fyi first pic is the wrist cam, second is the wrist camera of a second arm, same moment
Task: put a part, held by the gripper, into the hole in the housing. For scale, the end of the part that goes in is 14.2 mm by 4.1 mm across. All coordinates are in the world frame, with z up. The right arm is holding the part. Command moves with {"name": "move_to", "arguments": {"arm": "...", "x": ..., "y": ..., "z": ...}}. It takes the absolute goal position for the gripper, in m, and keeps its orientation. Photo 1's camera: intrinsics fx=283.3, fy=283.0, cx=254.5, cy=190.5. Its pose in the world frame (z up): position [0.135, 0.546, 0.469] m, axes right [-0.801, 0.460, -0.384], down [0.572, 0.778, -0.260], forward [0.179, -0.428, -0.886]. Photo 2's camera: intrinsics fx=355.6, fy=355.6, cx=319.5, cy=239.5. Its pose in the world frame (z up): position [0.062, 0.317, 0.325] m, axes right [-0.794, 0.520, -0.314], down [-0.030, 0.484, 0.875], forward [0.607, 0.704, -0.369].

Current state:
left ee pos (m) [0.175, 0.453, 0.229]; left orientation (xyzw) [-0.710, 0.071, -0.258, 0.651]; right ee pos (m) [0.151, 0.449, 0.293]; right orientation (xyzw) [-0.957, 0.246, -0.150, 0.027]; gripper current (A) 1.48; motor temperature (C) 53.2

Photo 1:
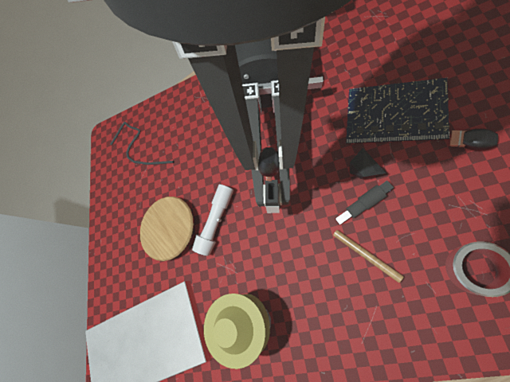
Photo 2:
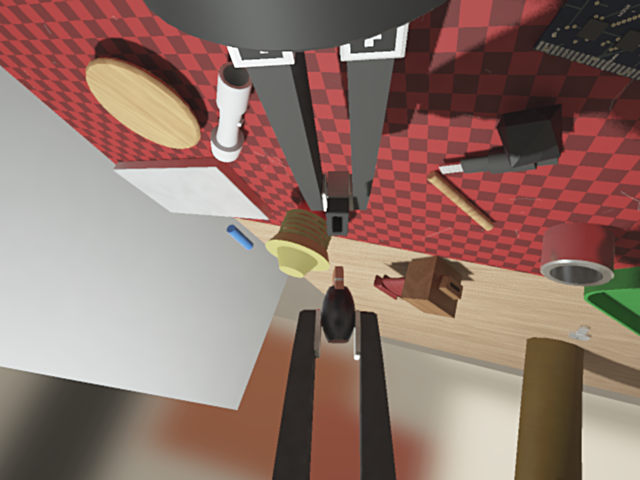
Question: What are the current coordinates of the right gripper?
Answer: [0.151, 0.449, 0.293]
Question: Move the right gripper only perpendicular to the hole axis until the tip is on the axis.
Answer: {"name": "move_to", "arguments": {"arm": "right", "x": 0.153, "y": 0.452, "z": 0.294}}
